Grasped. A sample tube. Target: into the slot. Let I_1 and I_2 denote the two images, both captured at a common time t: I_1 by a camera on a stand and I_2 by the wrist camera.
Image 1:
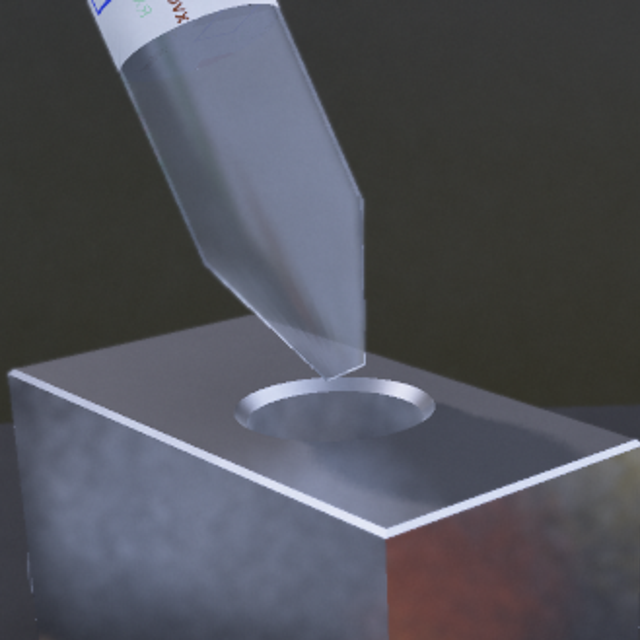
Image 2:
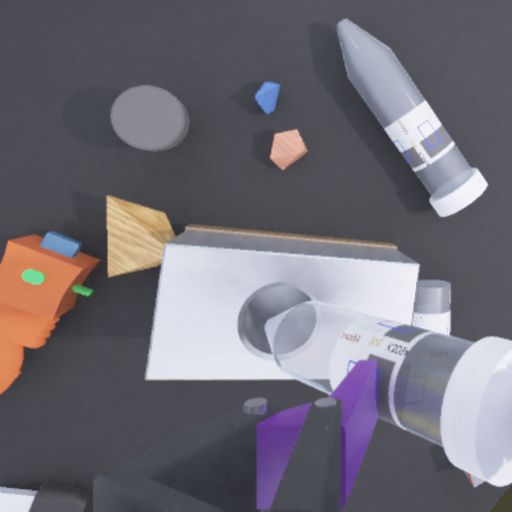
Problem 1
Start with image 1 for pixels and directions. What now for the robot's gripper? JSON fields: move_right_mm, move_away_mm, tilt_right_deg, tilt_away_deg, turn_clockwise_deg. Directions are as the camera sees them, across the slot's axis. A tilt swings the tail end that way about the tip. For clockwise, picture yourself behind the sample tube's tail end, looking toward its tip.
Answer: {"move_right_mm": -2.0, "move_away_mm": 2.3, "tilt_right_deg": 21, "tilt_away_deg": -21, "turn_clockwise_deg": 0}
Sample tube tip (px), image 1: (345, 372)
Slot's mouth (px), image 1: (335, 407)
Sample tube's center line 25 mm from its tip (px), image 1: (285, 235)
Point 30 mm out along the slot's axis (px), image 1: (327, 234)
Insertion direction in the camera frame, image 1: [-0.01, 0.93, 0.36]
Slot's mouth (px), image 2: (280, 321)
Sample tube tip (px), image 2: (272, 326)
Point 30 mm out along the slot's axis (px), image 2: (280, 343)
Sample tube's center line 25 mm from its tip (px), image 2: (306, 338)
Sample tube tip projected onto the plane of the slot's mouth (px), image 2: (272, 321)
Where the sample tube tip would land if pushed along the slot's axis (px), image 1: (347, 411)
